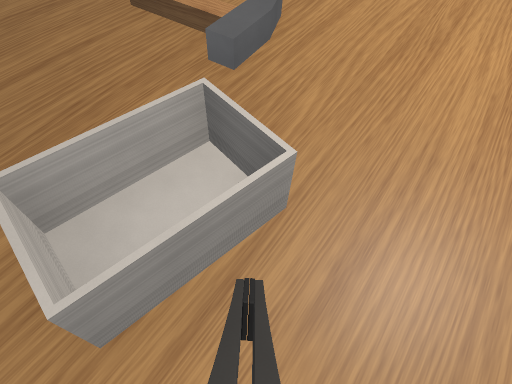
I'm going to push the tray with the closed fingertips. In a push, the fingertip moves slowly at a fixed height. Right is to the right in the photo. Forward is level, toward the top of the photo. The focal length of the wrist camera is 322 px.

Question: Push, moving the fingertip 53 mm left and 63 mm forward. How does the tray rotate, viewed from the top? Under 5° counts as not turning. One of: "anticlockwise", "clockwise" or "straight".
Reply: straight
